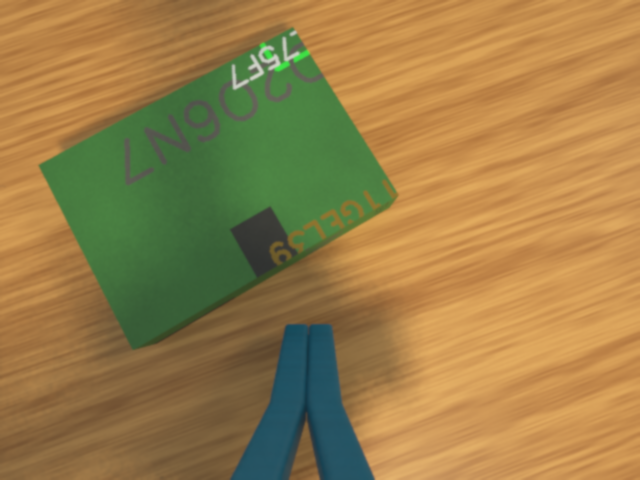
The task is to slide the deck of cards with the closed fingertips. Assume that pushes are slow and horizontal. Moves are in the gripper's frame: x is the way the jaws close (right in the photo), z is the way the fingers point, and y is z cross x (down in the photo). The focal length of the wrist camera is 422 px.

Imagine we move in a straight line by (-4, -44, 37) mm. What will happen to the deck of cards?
It slides, and turns counterclockwise by about 35° (seen from above).
